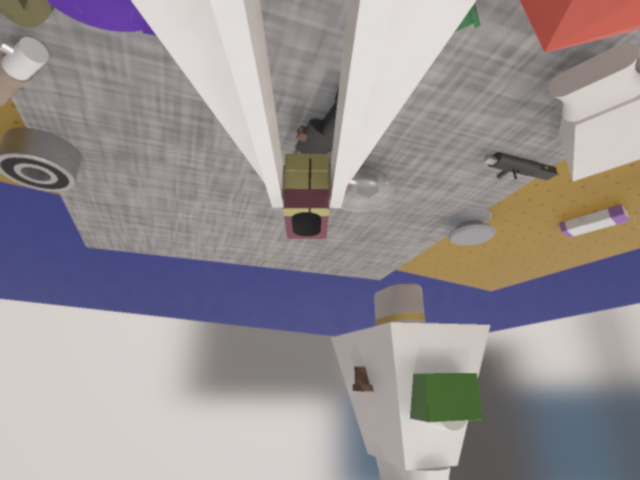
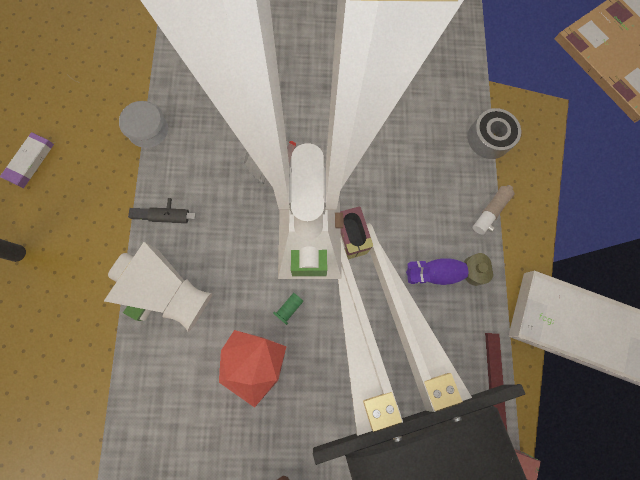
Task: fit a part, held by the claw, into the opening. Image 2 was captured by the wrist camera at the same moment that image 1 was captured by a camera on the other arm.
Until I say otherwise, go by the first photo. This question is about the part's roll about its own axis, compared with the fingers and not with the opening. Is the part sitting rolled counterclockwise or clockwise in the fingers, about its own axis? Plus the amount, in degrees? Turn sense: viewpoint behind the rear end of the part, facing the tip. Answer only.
0 degrees
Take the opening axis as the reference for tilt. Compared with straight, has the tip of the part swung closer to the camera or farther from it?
closer
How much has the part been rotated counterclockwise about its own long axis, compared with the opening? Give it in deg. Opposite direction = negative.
-16
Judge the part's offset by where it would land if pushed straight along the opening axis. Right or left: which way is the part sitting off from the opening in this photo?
right
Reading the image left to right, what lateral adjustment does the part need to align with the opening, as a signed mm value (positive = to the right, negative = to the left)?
-33 mm
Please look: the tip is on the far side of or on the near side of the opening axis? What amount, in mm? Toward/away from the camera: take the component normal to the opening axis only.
3 mm to the near side
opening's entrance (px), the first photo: (306, 225)
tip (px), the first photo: (396, 290)
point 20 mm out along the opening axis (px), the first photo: (306, 273)
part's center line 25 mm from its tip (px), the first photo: (402, 363)
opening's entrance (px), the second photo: (354, 229)
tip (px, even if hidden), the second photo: (310, 240)
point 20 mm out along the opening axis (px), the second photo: (358, 220)
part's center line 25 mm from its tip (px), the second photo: (309, 225)
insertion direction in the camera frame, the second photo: [-0.04, 0.24, 0.97]
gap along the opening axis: 28 mm
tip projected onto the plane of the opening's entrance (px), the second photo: (309, 251)
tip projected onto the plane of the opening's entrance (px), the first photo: (391, 219)
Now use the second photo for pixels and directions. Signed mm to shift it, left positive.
-29 mm
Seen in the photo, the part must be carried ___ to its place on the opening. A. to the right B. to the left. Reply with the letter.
A
